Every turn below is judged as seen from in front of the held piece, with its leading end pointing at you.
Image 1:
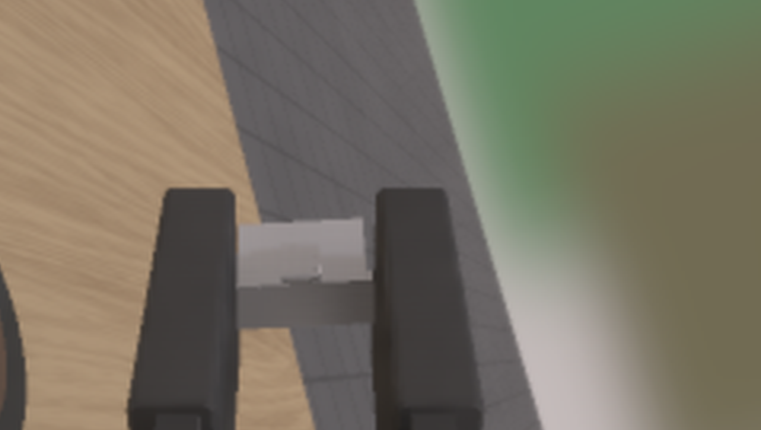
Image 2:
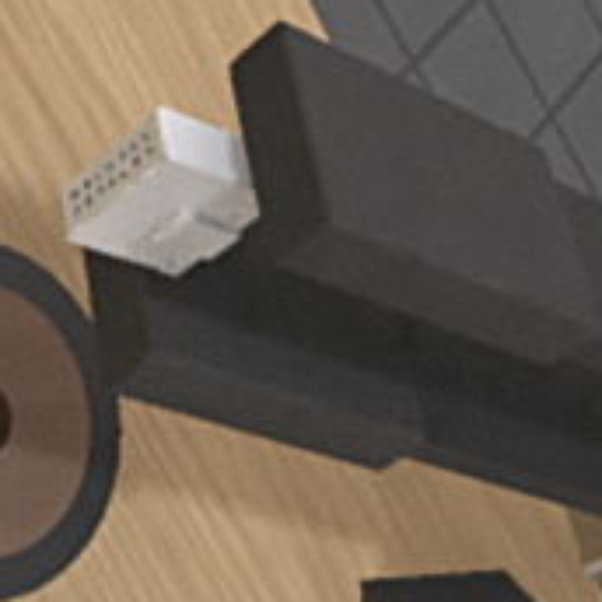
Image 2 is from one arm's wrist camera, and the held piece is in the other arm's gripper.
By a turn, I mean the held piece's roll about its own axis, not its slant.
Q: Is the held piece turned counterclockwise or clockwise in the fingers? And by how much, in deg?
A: 3° clockwise
